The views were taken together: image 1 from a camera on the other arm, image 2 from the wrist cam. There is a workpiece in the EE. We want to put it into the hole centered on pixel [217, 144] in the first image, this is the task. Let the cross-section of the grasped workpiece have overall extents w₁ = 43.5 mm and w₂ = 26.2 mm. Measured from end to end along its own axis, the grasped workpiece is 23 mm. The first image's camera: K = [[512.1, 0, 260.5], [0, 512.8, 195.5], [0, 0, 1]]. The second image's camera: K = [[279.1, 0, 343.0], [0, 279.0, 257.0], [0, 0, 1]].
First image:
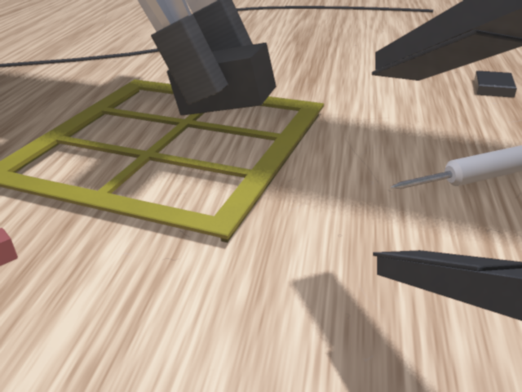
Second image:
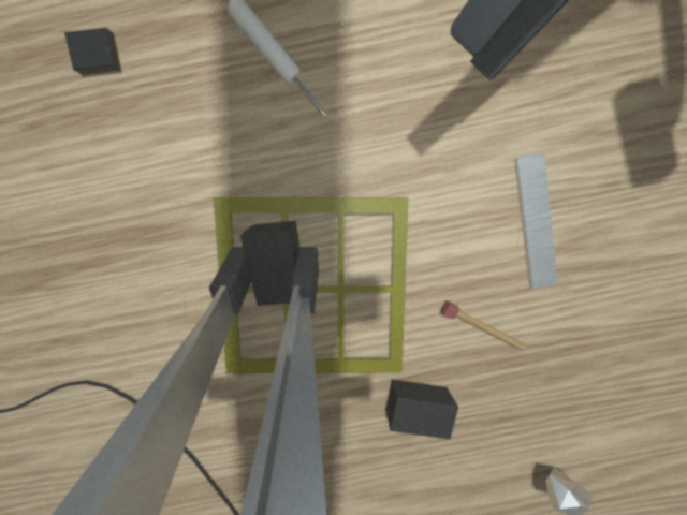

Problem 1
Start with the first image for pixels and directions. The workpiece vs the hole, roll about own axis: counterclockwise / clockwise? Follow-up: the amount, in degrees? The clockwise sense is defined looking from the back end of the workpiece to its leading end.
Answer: 5° counterclockwise
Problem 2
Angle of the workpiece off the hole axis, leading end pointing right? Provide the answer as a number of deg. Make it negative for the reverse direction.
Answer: 11
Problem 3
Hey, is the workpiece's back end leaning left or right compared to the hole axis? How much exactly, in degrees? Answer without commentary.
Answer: 11° left
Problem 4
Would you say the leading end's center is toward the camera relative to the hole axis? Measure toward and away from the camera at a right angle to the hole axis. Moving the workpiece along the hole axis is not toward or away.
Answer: No
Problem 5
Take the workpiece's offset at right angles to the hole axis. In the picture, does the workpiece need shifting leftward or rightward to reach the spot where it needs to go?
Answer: It needs shifting leftward.
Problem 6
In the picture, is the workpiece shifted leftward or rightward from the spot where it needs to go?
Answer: It's shifted rightward.
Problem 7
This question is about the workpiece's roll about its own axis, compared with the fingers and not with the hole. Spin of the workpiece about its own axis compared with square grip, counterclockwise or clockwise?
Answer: Counterclockwise
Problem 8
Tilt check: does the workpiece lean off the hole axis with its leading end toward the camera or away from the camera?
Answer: Toward
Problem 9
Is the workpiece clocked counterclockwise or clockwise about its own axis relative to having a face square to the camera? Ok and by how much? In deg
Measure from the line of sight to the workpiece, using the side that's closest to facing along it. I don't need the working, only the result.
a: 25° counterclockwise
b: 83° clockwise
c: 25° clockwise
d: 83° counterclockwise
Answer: c
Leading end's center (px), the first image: (229, 101)
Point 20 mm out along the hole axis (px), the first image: (213, 106)
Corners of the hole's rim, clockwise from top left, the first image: (154, 152), (187, 123), (277, 137), (251, 169)
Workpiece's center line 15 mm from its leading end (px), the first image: (221, 72)
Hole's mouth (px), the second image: (313, 250)
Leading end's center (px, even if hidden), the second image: (281, 255)
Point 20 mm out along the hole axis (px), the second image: (309, 255)
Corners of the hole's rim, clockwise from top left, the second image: (287, 213), (337, 213), (337, 286), (289, 286)
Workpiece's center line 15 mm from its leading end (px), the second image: (275, 265)
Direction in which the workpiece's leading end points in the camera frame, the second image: [0.01, -0.37, 0.93]
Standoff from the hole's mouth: 15 mm
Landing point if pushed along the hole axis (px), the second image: (285, 252)
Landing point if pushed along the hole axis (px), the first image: (230, 128)
